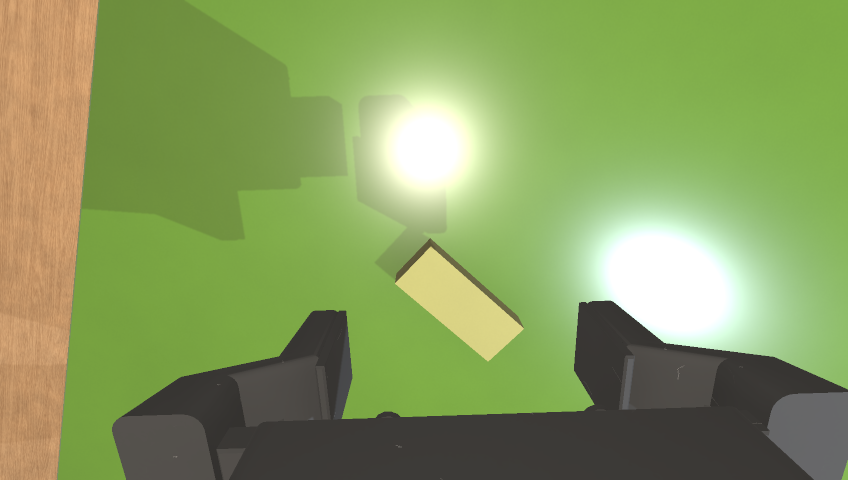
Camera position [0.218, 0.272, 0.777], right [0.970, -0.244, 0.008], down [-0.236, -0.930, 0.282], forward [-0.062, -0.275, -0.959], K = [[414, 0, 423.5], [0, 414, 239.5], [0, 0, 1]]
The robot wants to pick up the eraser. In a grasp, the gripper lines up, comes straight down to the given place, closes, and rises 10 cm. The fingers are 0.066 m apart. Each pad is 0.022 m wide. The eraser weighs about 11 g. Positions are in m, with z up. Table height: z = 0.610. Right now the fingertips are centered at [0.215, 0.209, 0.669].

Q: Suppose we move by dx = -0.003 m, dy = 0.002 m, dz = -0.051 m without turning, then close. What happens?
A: It's held firmly, and lifts cleanly.
